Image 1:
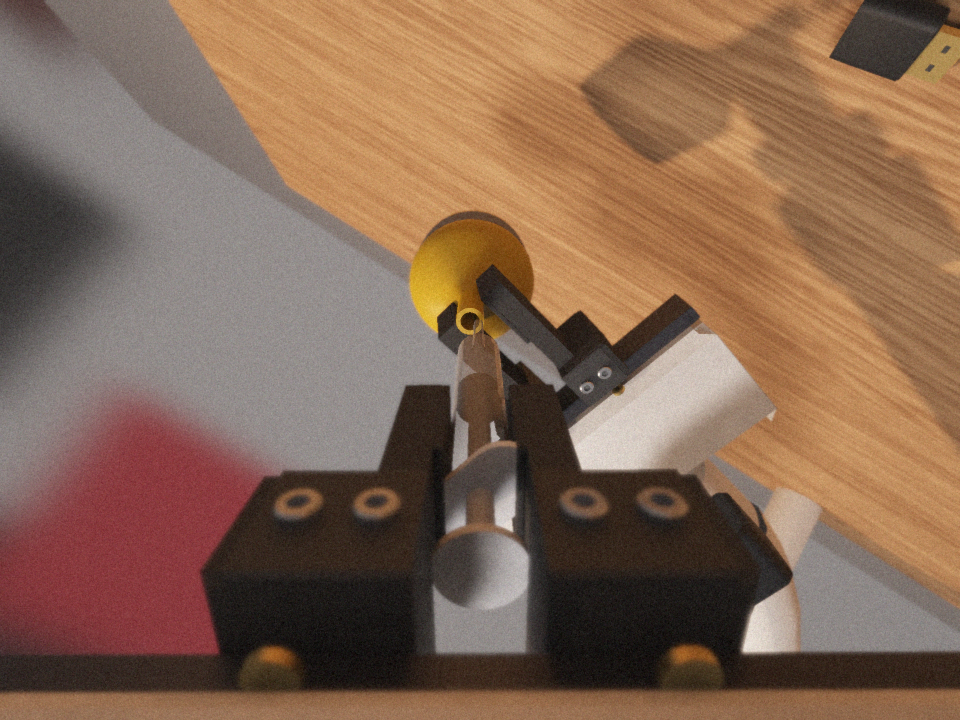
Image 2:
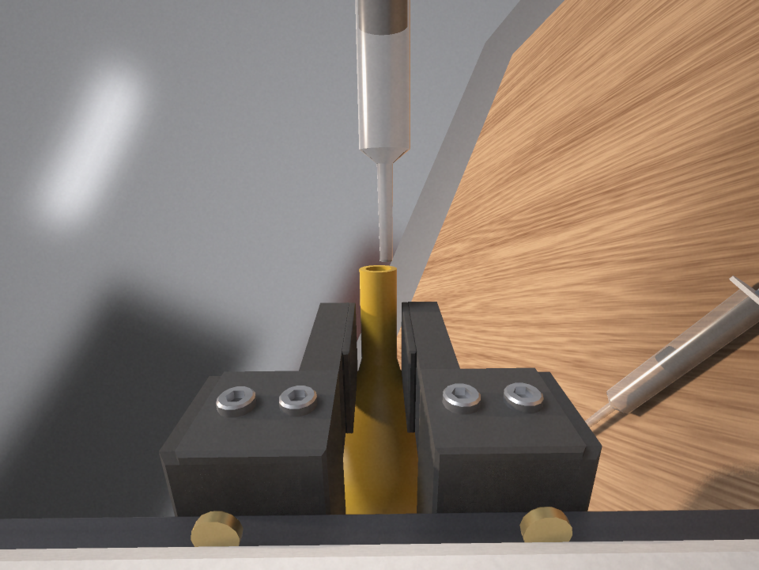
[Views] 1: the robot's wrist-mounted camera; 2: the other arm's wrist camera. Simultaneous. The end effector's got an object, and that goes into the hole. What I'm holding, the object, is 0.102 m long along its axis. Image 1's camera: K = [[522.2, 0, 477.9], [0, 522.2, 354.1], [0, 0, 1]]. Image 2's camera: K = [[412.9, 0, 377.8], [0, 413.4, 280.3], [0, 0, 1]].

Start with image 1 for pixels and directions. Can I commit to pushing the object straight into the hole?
Not yet. Move the object 2.7 mm left. Then slide it straight in.
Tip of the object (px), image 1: (478, 323)
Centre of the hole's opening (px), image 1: (470, 321)
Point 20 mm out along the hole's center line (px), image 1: (468, 343)
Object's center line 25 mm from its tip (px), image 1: (478, 353)
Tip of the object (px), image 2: (386, 260)
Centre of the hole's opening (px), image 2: (378, 268)
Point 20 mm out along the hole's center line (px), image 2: (377, 181)
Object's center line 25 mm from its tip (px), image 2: (384, 147)
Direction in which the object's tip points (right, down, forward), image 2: [0.02, 0.97, 0.23]
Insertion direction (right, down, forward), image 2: [0.01, 0.98, 0.22]
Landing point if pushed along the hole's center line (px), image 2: (386, 270)
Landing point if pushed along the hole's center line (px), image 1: (478, 321)

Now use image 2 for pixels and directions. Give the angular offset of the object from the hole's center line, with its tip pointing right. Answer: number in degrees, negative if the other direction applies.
0

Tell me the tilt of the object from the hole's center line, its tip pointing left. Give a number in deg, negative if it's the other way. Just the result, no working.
0
